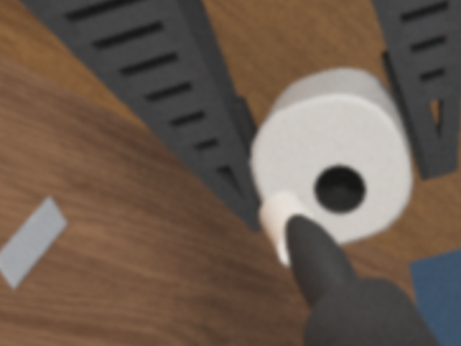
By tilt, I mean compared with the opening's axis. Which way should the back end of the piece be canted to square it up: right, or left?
It should be canted left.
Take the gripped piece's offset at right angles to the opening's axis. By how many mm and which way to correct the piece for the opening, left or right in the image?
6 mm right
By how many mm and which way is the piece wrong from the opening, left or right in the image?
6 mm left
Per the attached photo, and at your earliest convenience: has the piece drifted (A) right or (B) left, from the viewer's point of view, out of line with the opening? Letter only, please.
B
